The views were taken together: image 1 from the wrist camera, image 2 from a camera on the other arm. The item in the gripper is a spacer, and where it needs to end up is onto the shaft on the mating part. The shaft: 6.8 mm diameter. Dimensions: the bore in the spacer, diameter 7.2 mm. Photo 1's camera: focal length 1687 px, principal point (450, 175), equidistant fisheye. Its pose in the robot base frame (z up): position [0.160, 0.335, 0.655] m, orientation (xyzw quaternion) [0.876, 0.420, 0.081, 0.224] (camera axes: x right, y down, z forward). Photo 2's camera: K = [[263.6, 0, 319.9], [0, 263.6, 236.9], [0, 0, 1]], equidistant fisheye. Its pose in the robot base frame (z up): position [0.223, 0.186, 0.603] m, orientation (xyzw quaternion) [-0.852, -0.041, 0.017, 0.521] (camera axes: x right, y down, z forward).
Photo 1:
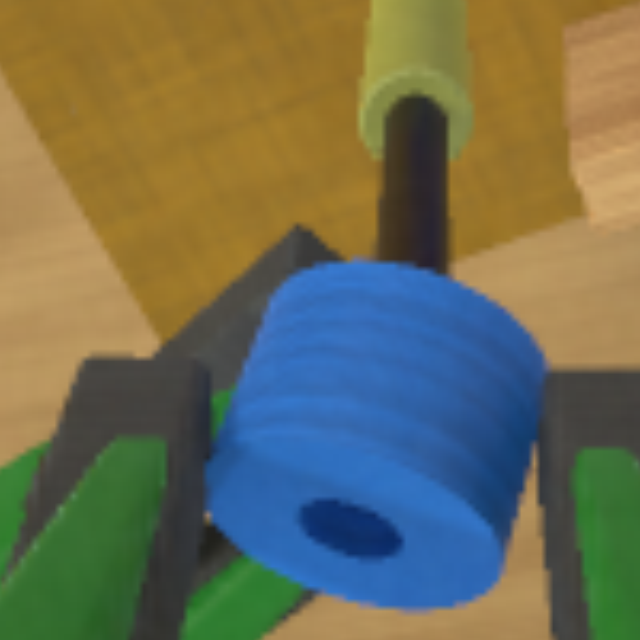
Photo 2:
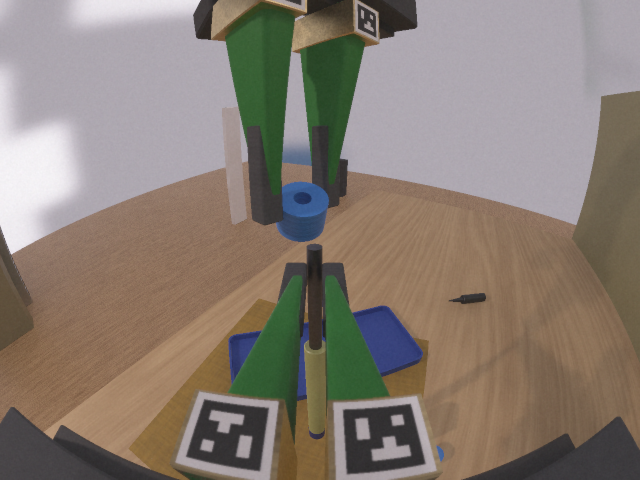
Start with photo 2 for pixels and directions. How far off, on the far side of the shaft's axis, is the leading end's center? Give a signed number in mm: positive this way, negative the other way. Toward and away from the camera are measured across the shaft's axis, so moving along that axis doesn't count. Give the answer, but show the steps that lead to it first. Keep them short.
Photo 2: leading end at (300, 223), shaft at (314, 246)
Photo 1: leading end at (407, 354), shaft at (409, 400)
Let g be the gap along the axis, d the offset away from photo 2's camera, and s the offset to the right in photo 2
s ≈ -5.9 mm
In photo 2 it looks 10.0 mm out along the axis: 0.91 g + 0.41 d + 0.01 s = 10.0
In photo 1 it looks -3.2 mm out along the axis: 0.52 g - 0.65 d + 0.56 s = -3.2
Solving: g = 8.2 mm, d = 6.4 mm
So: 6.4
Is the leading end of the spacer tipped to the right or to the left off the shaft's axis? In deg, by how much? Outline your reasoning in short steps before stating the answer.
Leading end at (300, 223)
10 mm back along its center line: (301, 206)
If it were straight, that would be at (299, 201)
The difference has a component of 2.2 px to the right
At about 2.44 px/mm, that's 2.2 / 2.44 = 0.9 mm
Its rear end leans asin(0.9 / 10) = 5° that way, so its leading end points to the left
So: Left, 5 deg
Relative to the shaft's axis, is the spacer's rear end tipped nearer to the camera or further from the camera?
Nearer
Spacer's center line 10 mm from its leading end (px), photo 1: (369, 471)
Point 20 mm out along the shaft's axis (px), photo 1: (406, 553)
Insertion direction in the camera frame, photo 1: [-0.01, -0.40, 0.92]
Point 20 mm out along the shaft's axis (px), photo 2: (314, 200)
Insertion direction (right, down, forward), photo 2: [0.00, 0.93, 0.37]
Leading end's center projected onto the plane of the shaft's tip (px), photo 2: (300, 241)
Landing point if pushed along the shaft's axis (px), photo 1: (409, 300)
